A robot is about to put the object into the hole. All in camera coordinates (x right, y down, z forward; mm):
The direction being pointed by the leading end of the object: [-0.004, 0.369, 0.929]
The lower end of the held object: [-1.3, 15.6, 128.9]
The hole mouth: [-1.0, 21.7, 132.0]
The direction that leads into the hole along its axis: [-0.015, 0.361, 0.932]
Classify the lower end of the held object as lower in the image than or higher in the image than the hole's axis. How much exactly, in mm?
Higher, 4.5 mm
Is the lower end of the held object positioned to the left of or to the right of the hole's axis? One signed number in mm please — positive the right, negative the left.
-0.3
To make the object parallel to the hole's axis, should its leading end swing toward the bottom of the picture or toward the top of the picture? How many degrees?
0 deg
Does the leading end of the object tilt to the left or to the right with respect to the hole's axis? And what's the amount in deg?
Right, 1 deg
